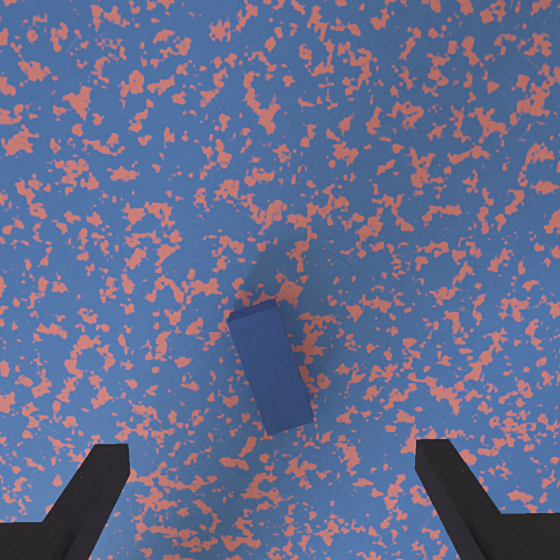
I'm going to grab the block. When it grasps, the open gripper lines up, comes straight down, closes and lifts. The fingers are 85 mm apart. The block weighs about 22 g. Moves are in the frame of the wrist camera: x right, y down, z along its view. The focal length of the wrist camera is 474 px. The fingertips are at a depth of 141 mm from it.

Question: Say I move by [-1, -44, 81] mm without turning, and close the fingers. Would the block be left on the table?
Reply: Yes
